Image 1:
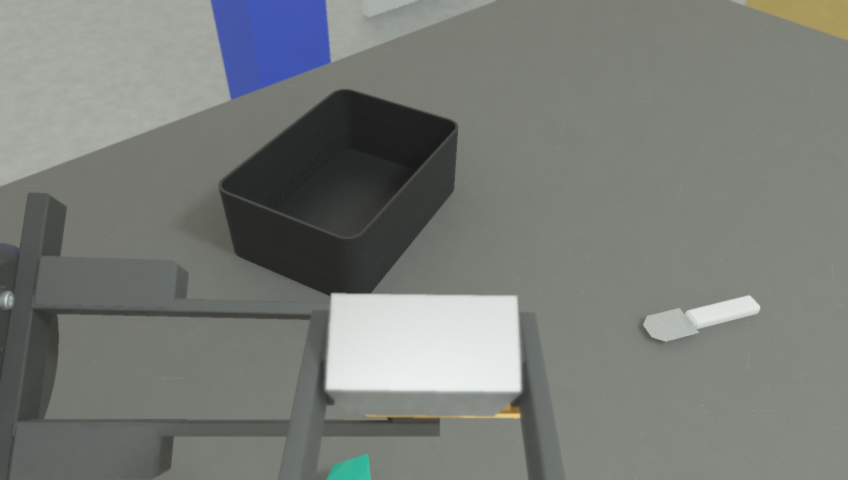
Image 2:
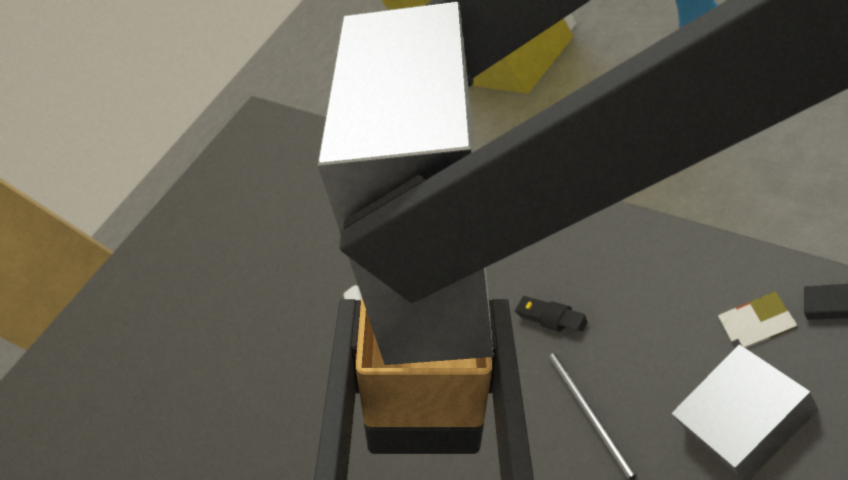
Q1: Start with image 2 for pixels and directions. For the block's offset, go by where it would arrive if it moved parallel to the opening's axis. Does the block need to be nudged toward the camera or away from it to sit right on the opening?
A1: Away from it
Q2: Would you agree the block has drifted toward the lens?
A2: Yes
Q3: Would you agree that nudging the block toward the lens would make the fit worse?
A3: Yes
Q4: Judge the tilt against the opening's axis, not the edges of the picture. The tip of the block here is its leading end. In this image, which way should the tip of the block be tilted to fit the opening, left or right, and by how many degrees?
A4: Left, 7.9 degrees
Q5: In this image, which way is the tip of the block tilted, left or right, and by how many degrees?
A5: Right, 7.9 degrees
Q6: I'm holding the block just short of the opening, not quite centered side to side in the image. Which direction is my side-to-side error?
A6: Rightward.
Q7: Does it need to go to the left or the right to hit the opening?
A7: left
